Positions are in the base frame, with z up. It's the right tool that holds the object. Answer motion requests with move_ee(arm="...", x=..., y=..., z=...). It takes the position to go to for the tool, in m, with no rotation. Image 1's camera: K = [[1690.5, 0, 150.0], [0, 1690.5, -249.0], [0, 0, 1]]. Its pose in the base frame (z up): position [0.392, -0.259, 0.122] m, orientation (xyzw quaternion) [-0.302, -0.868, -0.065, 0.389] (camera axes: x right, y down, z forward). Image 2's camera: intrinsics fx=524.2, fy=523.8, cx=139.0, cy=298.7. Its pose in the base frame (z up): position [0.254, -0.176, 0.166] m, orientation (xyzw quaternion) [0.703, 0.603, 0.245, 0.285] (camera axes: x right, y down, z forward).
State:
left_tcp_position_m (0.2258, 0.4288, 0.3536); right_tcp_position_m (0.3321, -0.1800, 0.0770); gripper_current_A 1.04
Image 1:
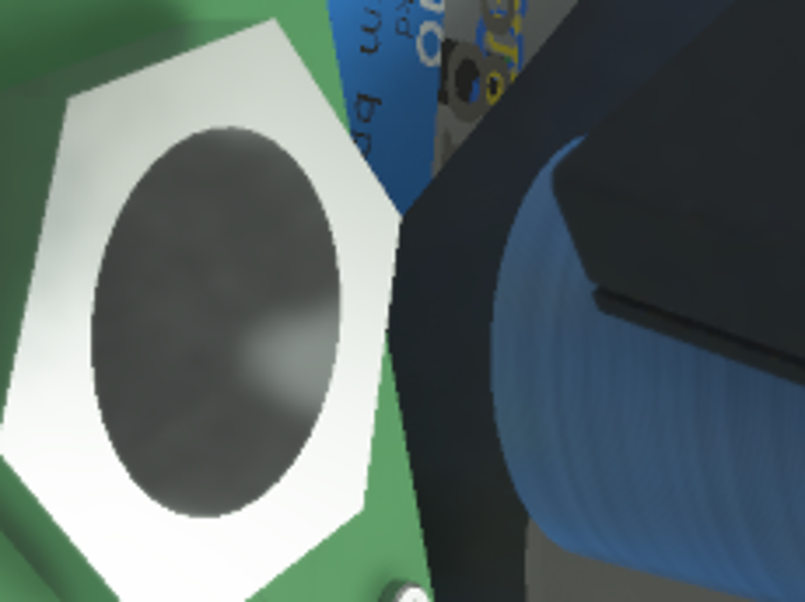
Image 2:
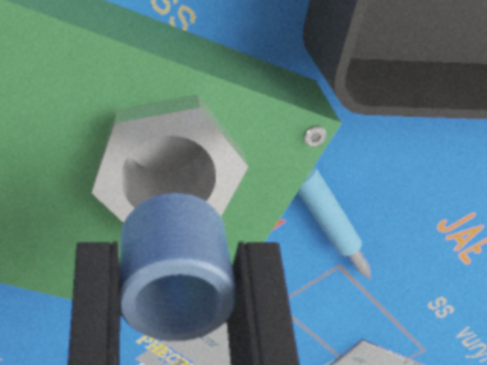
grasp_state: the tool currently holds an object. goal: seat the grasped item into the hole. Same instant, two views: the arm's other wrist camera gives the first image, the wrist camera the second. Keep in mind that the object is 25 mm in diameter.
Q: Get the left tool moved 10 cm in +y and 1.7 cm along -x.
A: move_ee(arm="left", x=0.2088, y=0.5288, z=0.3536)
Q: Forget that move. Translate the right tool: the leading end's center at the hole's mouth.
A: move_ee(arm="right", x=0.3347, y=-0.1801, z=0.0472)
